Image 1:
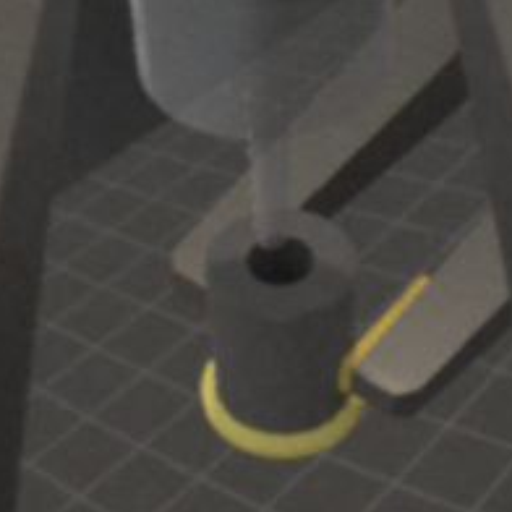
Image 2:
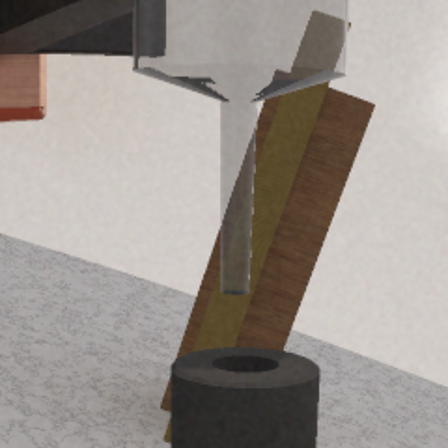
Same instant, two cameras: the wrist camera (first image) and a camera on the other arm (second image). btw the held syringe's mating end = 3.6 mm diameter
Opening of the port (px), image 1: (280, 260)
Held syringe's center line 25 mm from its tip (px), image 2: (240, 48)
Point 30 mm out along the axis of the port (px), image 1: (273, 27)
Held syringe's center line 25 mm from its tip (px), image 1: (263, 33)

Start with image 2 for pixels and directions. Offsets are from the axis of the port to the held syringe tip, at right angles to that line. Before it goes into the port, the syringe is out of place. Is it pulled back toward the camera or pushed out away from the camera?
Pushed out
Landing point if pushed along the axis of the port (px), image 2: (233, 356)

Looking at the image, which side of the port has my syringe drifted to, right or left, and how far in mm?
Left, 1.2 mm
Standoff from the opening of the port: 6.9 mm
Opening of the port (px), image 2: (245, 363)
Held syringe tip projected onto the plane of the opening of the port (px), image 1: (272, 283)
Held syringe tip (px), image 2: (235, 292)
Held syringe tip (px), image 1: (271, 237)
